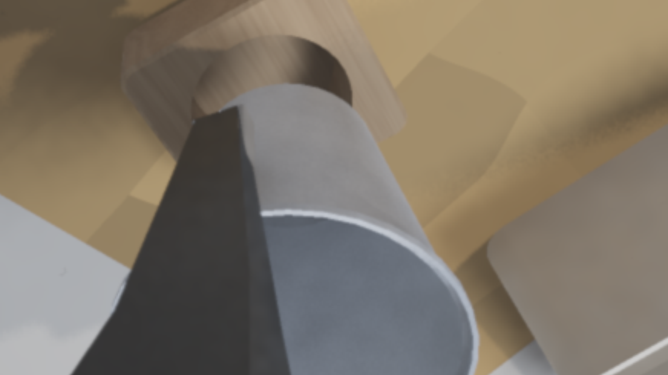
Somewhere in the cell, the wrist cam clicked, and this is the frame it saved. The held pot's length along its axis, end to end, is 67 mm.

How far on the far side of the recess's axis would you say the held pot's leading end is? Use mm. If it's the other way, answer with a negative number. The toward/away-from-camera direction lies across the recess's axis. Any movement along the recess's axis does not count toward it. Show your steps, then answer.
Leading end at (287, 159), recess at (272, 108)
Gap along the axis ≈ 26.6 mm
Pushed straight in, it lands at (273, 111)
Its miss has a component of 2.8 px farther from the camera
Scale that way ≈ 2.71 px/mm
Offset = 2.8 / 2.71 = 1.0 mm
So: 1.0

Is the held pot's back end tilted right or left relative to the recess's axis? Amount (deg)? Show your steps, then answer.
Leading end at (287, 159)
50 mm back along its center line: (289, 291)
If it were straight, that would be at (324, 289)
The difference has a component of 34.7 px left
At about 4.54 px/mm, that's 34.7 / 4.54 = 7.6 mm
Its back end leans asin(7.6 / 50) = 9° that way, so its leading end points right
So: 9° left
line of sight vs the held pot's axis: 35°
